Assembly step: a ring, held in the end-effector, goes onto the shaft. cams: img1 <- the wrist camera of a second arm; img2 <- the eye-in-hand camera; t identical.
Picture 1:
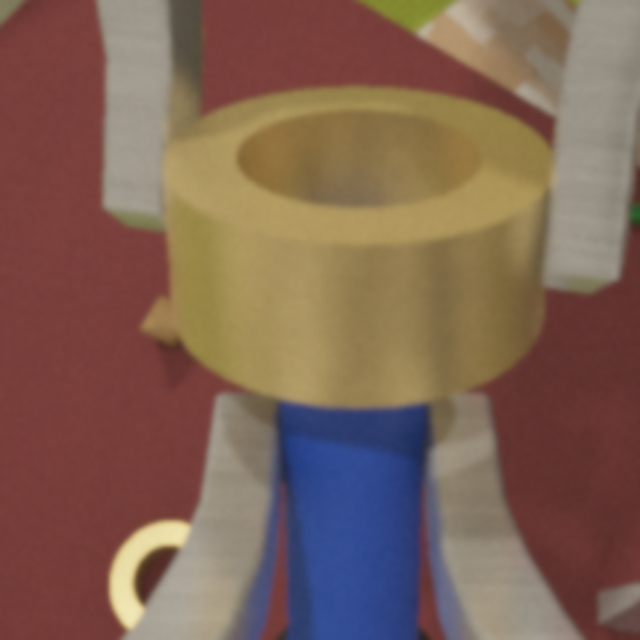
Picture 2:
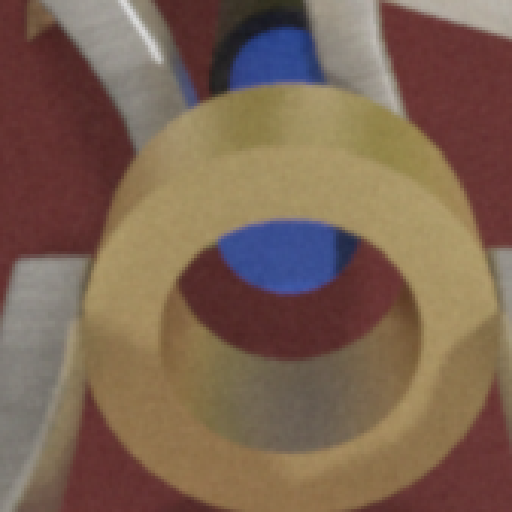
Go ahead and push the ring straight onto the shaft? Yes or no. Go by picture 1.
Yes. It's lined up and straight, so slide it straight on.
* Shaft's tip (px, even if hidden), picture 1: (353,336)
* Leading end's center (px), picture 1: (358,301)
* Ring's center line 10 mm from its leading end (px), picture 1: (358,218)
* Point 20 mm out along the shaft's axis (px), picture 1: (353,167)
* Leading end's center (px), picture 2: (290,257)
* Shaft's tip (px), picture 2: (289,226)
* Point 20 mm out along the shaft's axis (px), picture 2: (290,317)
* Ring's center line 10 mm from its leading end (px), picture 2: (290,302)
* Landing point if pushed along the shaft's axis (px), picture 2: (289,243)
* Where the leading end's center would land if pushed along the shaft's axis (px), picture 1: (358,327)
